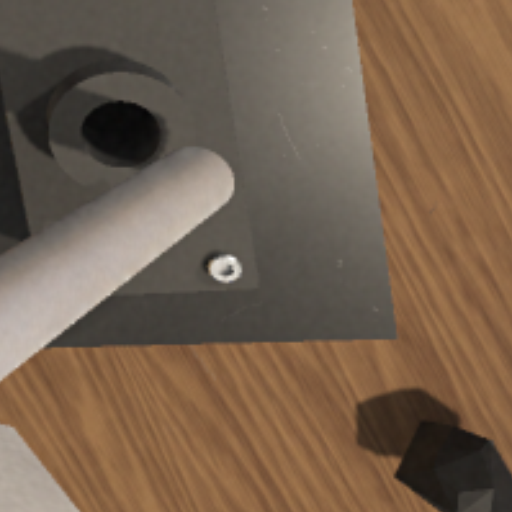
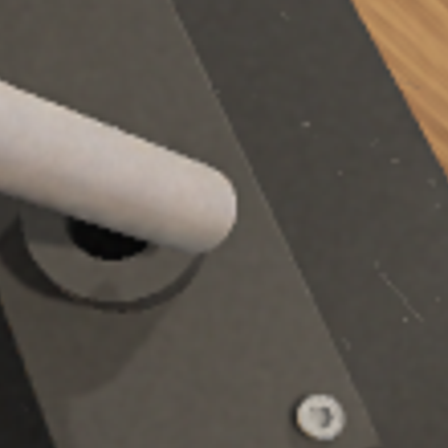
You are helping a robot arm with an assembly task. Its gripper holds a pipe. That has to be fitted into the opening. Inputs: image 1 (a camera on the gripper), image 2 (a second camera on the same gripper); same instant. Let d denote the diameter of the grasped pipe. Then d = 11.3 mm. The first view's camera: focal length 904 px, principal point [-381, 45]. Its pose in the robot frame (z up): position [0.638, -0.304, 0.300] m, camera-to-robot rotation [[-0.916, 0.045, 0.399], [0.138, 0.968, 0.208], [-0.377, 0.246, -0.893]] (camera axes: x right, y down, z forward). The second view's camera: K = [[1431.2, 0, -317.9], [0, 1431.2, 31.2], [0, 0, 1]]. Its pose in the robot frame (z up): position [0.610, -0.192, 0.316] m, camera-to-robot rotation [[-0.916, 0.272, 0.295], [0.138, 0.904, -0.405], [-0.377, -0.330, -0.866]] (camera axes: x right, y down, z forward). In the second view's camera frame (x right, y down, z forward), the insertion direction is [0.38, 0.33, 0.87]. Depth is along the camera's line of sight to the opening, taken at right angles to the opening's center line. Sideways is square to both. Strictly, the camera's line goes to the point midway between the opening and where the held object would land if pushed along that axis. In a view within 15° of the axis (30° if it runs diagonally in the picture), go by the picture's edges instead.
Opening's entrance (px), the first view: [120, 134]
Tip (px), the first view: [196, 178]
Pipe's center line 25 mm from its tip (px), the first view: [141, 216]
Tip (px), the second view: [194, 209]
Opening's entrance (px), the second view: [111, 212]
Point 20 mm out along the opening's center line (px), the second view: [92, 176]
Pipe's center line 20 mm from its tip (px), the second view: [103, 175]
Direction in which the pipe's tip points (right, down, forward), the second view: [0.75, 0.27, 0.60]
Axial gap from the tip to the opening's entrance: 10.2 mm
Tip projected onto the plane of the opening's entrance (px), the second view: [199, 226]
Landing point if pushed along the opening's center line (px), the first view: [185, 157]
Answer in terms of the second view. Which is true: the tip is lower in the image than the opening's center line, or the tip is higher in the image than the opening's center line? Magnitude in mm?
2.9 mm lower
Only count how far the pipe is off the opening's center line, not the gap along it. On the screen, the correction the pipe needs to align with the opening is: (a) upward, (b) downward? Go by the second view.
(a) upward
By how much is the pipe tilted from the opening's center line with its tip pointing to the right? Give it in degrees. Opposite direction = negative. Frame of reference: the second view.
26
